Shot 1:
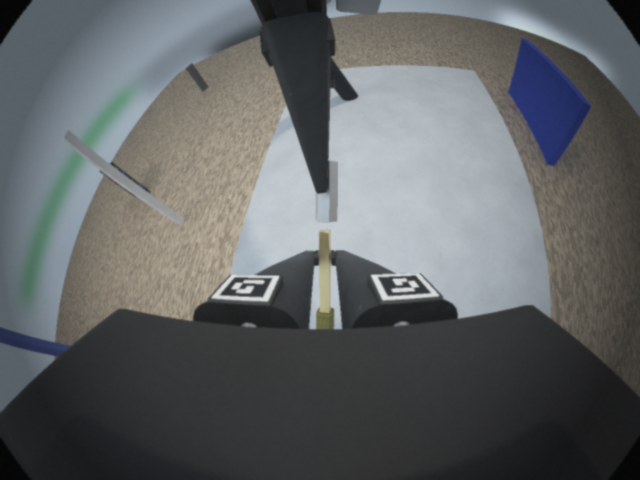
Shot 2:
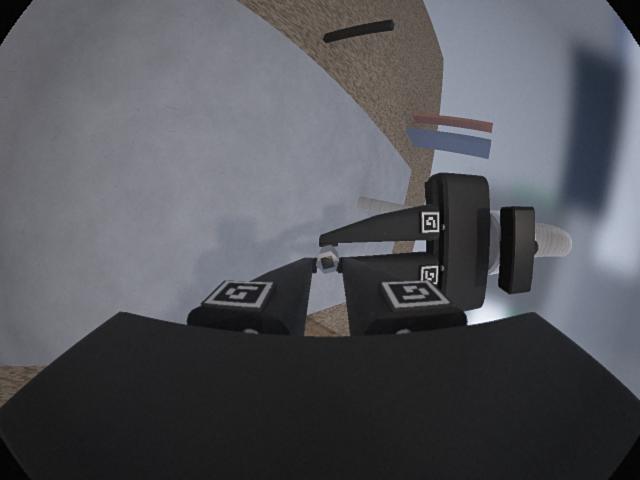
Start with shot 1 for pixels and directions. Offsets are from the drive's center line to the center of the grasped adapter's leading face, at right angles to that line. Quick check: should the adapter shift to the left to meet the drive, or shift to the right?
It should shift to the left.
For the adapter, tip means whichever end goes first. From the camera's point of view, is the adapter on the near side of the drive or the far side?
The far side.
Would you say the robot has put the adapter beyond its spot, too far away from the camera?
Yes
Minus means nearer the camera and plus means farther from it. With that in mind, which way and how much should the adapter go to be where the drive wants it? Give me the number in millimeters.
-2 mm
